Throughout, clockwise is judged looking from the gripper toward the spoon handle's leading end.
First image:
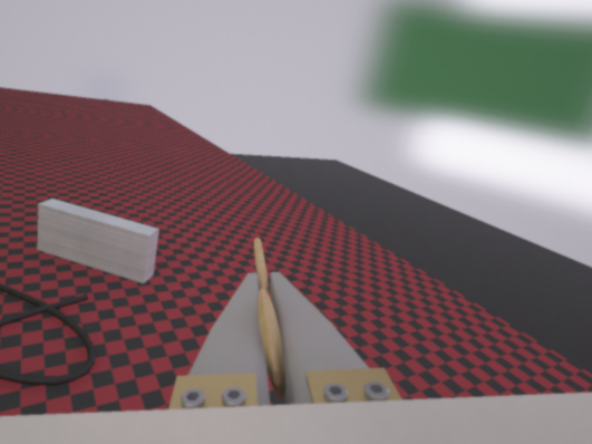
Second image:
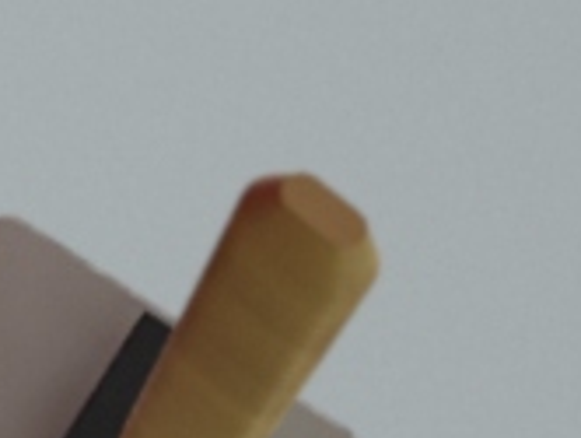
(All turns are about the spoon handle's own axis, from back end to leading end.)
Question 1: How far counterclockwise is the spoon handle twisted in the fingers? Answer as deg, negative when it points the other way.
+9
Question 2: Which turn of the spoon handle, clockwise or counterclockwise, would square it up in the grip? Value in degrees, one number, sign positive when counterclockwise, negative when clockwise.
-9
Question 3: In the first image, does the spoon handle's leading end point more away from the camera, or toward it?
Away
